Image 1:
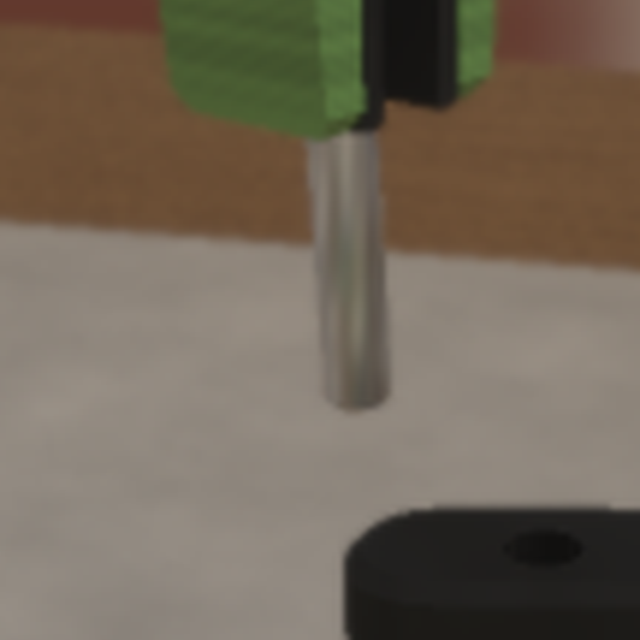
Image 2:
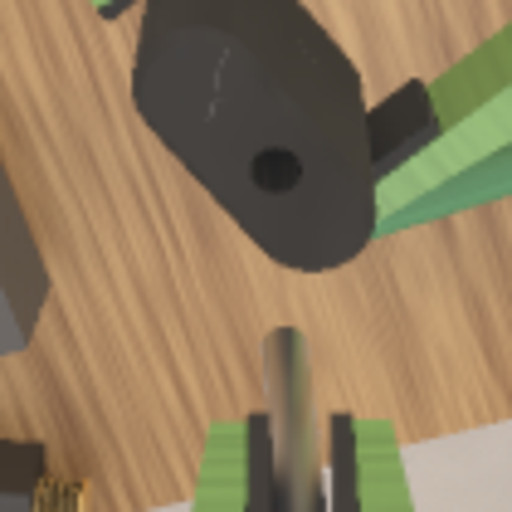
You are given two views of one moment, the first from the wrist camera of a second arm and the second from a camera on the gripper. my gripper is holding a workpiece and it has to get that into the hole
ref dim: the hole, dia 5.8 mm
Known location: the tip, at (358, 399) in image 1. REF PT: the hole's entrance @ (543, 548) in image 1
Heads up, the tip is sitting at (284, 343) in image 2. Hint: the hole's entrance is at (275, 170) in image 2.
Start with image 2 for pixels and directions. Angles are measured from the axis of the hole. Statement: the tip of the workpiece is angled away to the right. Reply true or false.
false
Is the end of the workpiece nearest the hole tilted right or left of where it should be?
left
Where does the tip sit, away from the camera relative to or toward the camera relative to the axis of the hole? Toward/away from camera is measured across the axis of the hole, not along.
Away
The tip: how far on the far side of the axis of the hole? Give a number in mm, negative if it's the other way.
+18
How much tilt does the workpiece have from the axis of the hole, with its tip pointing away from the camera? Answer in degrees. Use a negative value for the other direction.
0.0
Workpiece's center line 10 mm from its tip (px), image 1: (350, 278)
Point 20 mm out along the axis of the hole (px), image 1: (542, 290)
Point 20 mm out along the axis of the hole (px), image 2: (276, 261)
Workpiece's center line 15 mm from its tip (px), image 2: (291, 423)
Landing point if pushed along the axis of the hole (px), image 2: (284, 308)
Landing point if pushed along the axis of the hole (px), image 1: (361, 487)
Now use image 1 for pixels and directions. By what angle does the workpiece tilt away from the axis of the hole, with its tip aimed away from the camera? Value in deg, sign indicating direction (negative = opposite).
+1.9
